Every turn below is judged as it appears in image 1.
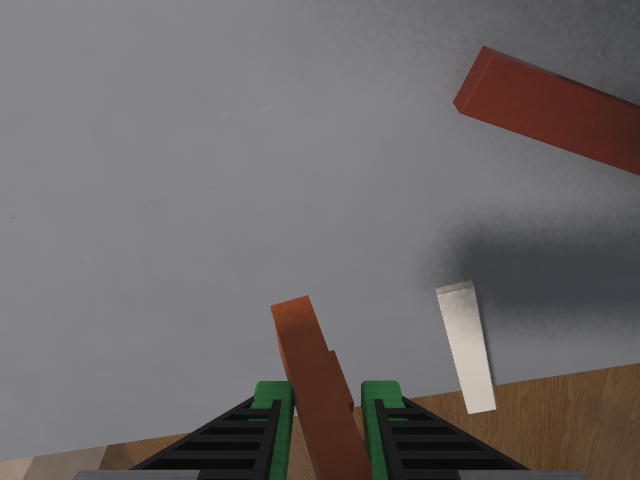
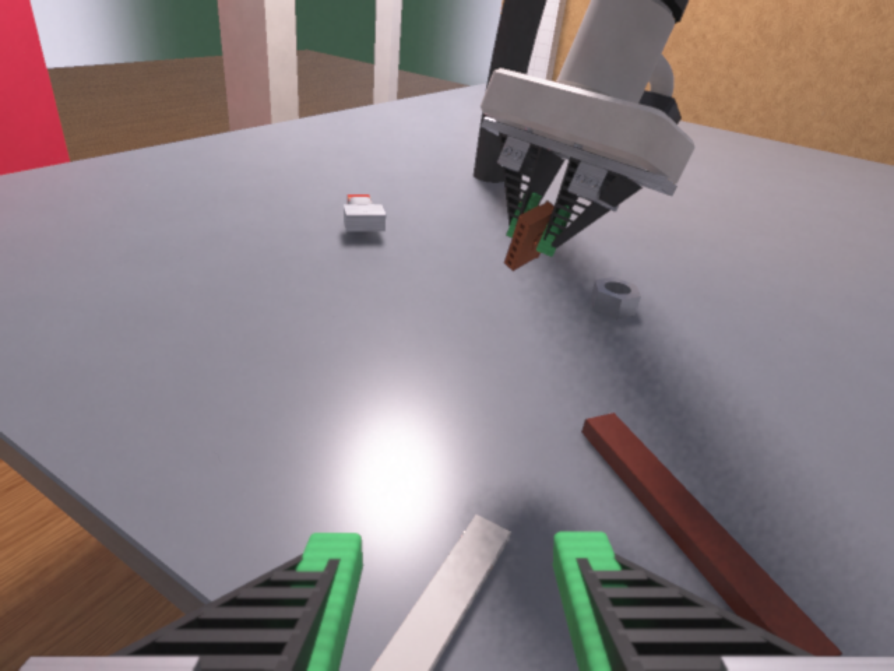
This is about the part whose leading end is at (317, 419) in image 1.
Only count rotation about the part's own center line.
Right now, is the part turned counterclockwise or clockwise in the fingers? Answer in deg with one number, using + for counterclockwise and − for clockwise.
+19
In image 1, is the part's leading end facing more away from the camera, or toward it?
away
